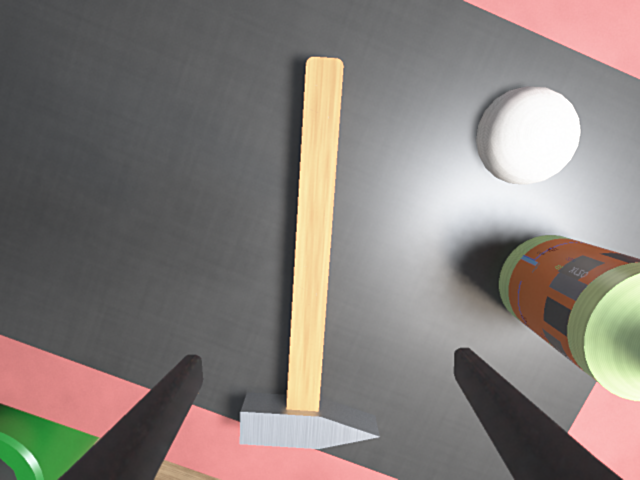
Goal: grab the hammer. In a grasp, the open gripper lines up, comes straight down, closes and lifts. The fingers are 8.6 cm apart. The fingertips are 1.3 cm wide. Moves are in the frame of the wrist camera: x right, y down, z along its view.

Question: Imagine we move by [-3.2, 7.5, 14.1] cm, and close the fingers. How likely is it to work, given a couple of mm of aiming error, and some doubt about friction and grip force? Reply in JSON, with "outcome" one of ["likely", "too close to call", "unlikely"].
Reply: {"outcome": "unlikely"}
